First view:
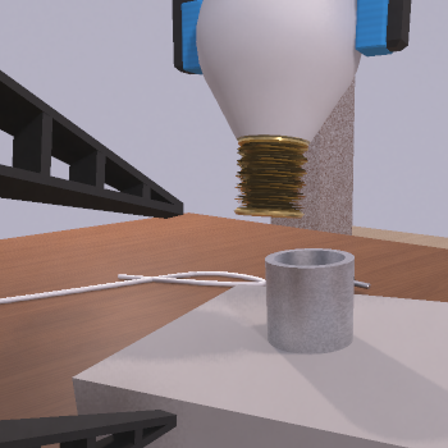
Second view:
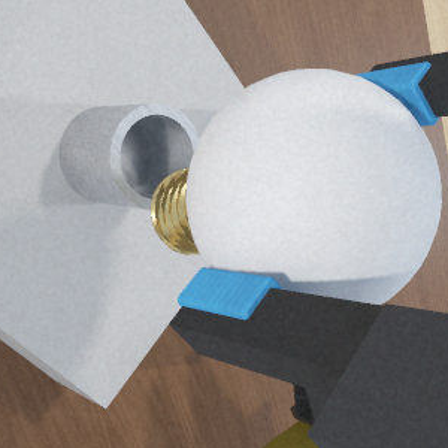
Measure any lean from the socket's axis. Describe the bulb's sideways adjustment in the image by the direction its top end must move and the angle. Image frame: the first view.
Left, 5°
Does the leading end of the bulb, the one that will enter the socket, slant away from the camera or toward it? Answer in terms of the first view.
toward
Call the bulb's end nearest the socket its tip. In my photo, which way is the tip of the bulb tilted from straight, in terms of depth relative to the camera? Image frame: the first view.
Toward the camera
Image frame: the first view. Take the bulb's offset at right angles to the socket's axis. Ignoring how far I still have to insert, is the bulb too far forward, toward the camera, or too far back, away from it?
It's too far forward.
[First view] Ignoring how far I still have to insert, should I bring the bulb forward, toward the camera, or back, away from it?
I should bring it back.
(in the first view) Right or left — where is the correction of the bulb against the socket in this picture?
Right
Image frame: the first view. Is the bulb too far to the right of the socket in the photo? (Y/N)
N
